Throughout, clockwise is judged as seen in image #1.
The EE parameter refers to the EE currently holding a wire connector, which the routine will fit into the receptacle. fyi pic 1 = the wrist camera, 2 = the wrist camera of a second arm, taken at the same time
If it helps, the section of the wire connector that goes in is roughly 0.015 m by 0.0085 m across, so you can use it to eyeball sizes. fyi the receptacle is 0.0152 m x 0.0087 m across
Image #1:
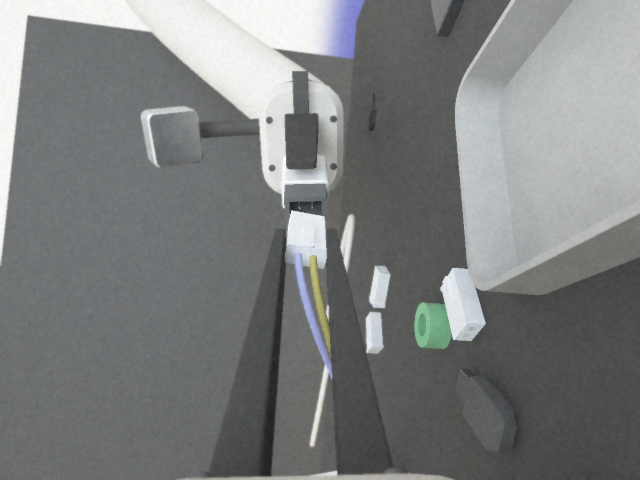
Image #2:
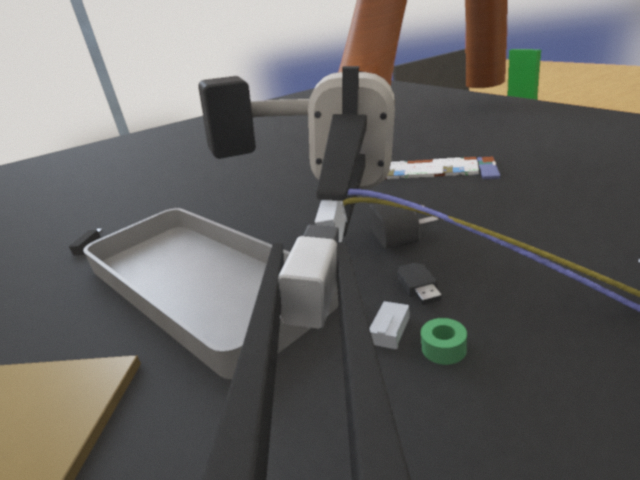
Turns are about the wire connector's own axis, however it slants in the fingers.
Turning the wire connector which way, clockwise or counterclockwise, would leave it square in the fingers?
counterclockwise
